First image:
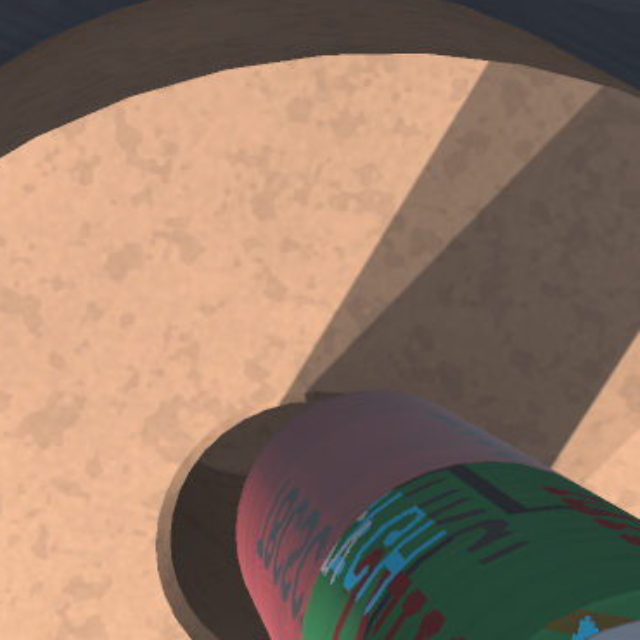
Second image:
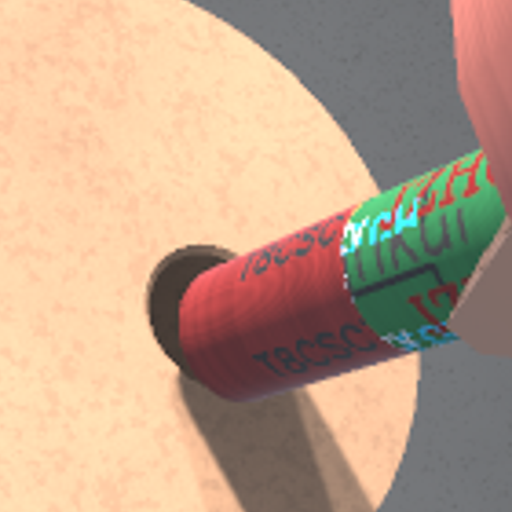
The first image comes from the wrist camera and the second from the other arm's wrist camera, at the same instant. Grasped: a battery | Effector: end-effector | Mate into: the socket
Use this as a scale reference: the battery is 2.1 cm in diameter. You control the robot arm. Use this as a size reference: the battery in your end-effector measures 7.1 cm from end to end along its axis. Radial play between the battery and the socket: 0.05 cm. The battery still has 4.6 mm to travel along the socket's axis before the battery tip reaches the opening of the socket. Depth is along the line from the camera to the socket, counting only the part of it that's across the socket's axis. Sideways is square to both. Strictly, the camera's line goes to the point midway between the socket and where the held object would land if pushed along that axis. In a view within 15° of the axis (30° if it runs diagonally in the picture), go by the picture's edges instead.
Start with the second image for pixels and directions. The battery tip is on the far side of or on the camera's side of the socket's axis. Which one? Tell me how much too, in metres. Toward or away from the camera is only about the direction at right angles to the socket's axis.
0.0029 m to the camera's side
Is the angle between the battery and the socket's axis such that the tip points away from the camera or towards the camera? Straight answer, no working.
towards
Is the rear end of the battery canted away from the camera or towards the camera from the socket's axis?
away
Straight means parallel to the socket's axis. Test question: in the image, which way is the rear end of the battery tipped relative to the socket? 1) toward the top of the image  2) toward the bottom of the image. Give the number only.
2
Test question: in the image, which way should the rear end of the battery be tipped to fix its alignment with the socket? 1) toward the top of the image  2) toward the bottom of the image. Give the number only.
1
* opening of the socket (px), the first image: (312, 542)
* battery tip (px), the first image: (374, 529)
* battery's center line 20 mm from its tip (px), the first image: (427, 586)
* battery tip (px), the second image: (233, 335)
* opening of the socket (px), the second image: (216, 315)
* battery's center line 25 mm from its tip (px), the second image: (341, 294)
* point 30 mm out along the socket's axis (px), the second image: (309, 236)
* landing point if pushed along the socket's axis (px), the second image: (220, 345)
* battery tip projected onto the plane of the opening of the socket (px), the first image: (365, 506)
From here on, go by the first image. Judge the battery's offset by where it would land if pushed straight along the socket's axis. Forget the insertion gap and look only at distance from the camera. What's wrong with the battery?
Too close to the camera.
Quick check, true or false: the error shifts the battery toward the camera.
True
